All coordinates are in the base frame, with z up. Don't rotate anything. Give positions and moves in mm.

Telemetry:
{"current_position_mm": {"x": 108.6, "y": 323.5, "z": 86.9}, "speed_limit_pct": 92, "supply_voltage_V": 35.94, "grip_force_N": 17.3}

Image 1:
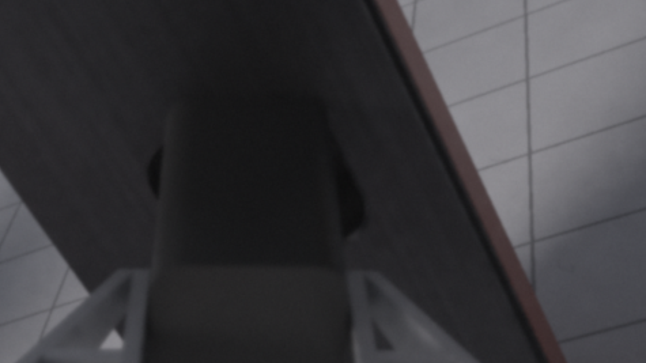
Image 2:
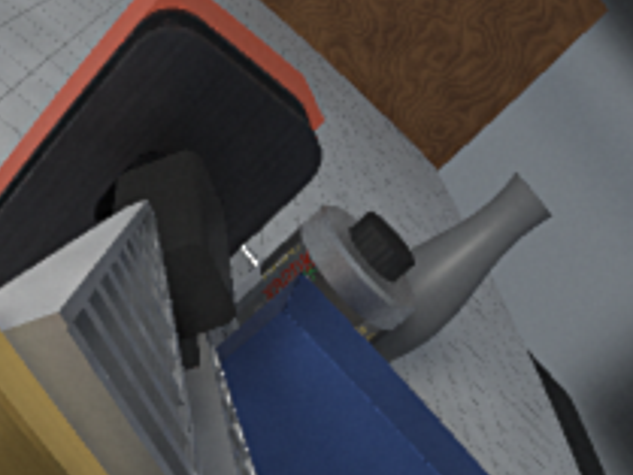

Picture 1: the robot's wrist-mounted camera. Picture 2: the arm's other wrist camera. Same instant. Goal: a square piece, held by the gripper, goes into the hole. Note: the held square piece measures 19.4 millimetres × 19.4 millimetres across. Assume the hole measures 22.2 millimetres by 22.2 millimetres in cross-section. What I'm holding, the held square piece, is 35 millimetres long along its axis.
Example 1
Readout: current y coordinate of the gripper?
323.5 mm
